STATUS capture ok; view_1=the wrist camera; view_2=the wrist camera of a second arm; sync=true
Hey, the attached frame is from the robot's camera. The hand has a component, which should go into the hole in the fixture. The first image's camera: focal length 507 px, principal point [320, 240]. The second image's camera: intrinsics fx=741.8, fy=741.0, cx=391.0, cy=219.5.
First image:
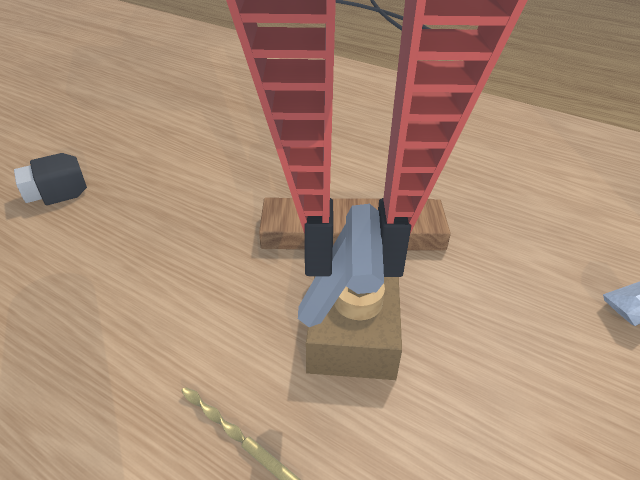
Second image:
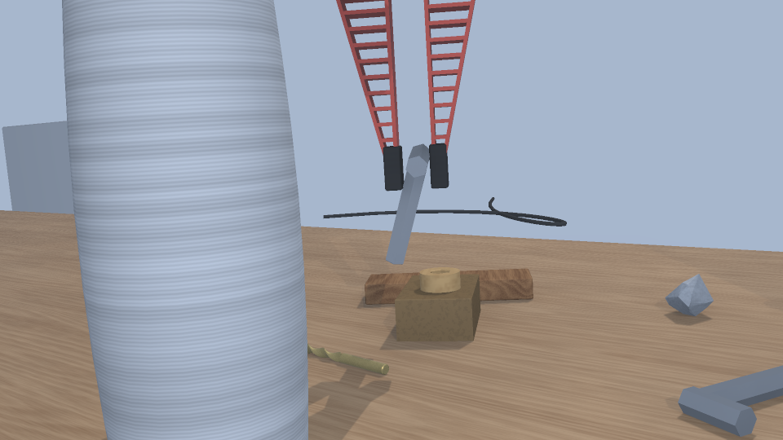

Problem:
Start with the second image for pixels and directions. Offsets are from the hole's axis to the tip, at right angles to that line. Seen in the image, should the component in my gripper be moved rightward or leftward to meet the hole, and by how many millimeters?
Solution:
Rightward, 19.8 mm
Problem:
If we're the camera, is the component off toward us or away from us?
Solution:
toward us
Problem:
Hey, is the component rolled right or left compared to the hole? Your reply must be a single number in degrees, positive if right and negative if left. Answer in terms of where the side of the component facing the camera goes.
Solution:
4.5
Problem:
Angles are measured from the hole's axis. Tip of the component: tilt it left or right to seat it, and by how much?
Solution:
Right by 16.1°
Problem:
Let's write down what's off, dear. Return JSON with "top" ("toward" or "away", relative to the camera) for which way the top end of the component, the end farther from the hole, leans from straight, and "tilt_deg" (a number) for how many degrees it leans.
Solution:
{"top": "toward", "tilt_deg": 12.7}
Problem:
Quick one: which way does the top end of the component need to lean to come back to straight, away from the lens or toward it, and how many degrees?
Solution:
Away from the lens, 12.7°
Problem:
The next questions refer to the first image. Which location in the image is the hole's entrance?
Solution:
[359, 286]
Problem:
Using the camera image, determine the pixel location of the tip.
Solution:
[309, 315]
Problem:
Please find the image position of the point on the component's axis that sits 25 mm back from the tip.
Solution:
[334, 275]
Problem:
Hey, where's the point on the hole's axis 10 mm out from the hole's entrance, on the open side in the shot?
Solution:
[361, 267]
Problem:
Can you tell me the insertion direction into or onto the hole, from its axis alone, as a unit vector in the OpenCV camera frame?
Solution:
[-0.01, 0.75, 0.66]
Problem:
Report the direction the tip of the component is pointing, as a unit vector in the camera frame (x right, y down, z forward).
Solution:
[-0.30, 0.57, 0.76]
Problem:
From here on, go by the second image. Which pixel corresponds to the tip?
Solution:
[394, 261]
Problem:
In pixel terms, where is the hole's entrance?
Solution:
[439, 271]
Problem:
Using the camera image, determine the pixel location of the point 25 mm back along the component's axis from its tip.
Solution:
[407, 207]
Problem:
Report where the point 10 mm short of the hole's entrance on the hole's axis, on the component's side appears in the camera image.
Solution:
[438, 249]
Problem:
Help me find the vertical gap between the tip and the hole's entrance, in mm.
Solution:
9.8
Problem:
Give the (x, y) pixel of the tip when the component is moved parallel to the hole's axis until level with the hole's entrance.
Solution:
[395, 283]
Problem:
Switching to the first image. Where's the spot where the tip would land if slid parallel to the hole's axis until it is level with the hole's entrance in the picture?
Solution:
[309, 334]
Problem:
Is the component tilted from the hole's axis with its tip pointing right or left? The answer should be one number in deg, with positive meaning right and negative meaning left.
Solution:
-17.6
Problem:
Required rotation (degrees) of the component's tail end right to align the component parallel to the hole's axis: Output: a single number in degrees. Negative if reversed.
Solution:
-17.6
